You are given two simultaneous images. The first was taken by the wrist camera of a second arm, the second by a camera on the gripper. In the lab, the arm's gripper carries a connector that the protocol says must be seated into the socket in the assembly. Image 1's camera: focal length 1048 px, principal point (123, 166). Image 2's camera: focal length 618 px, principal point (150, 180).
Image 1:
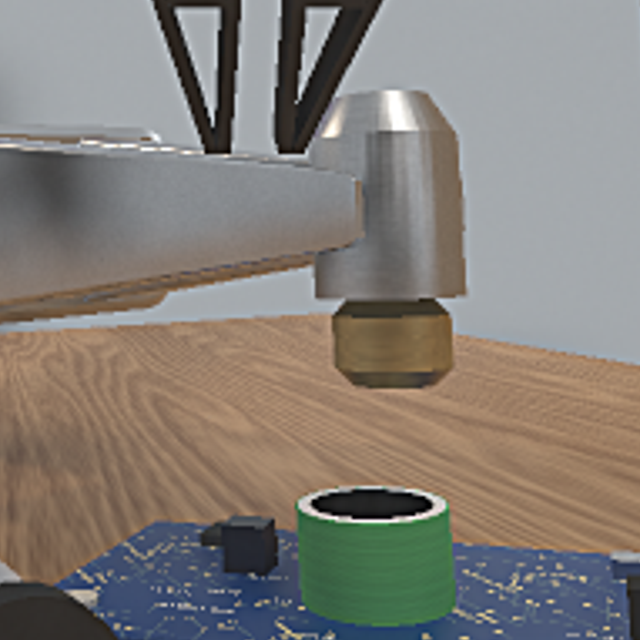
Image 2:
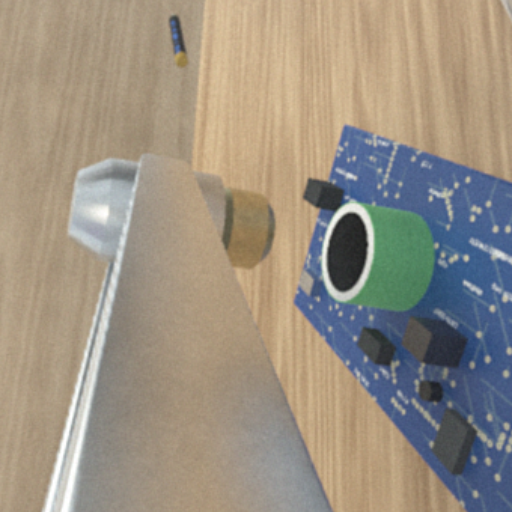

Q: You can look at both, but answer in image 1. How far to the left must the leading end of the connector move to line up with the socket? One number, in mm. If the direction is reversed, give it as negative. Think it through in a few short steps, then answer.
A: Leading end at (394, 384), socket at (371, 503)
Gap along the axis ≈ 19.3 mm
Pushed straight in, it lands at (402, 505)
Its miss has a component of 31.3 px to the right
Scale that way ≈ 6.37 px/mm
Offset = 31.3 / 6.37 = 4.9 mm
Answer: 4.9
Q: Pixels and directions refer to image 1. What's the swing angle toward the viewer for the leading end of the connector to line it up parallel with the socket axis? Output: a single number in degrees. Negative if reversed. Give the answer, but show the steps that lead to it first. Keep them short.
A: If it were straight, the connector would be seen about 82° from end-on
It's seen about 84° from end-on
Its rear end leans 84 - 82 = 2° away from the viewer, so its leading end points toward the viewer
Answer: -2
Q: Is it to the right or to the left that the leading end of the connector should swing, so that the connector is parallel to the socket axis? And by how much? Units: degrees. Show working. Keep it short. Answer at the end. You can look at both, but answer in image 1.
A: Leading end at (394, 384)
30 mm back along its center line: (384, 199)
If it were straight, that would be at (381, 199)
The difference has a component of 3.6 px to the right
At about 6.27 px/mm, that's 3.6 / 6.27 = 0.6 mm
Its rear end leans asin(0.6 / 30) = 1° that way, so its leading end points to the left
Answer: 1° right
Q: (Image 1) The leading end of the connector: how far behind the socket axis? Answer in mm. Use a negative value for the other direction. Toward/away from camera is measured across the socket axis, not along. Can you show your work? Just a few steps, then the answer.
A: Image 1: leading end at (394, 384), socket at (371, 503)
Image 2: leading end at (264, 232), socket at (346, 251)
Let g be the gap along the axis, d the offset away from image 1's camera, and s the offset to the right in image 1
s ≈ 4.9 mm
In image 1 it looks 18.4 mm out along the axis: 0.97 g + 0.24 d = 18.4
In image 2 it looks -1.4 mm across the axis (down is positive): 1.0 d - 0.05 s = -1.4
Solving: g = 19.3 mm, d = -1.2 mm
Answer: -1.2
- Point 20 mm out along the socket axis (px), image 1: (362, 379)
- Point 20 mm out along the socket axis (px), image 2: (268, 238)
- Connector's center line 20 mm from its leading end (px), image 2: (185, 220)
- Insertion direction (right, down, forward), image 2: [0.97, 0.17, 0.18]
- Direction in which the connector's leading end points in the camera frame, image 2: [0.98, 0.15, 0.16]
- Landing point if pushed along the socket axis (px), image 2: (337, 244)
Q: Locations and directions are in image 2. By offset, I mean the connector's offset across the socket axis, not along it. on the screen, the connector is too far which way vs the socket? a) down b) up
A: b
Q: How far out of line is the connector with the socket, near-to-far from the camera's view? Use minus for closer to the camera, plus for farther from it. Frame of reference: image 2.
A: +4.9 mm
